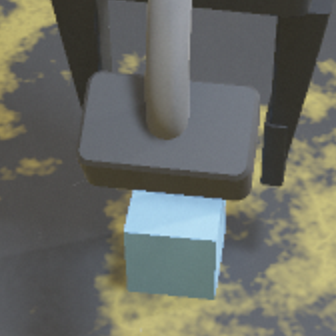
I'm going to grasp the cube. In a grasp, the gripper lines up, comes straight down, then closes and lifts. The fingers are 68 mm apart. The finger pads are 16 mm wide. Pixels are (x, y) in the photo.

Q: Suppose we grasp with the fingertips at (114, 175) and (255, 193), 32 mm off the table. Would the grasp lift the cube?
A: Yes
